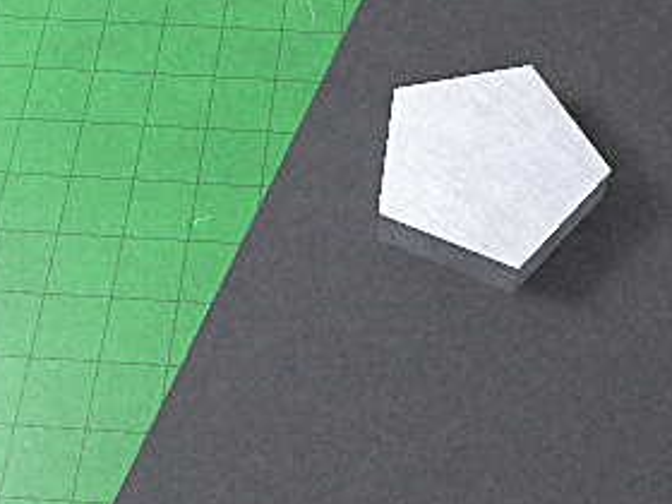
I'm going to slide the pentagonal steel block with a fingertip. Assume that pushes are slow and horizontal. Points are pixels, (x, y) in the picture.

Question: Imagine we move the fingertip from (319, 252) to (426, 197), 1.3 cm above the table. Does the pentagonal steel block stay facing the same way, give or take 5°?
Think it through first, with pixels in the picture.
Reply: In the picture, it goes mostly right.
The center of mass is at (484, 172). Projected to the push's height, it's at (485, 168).
The push's line passes through the center of mass.
Pushing right, through the center of mass, slides it with almost no turn.
Answer: Yes.
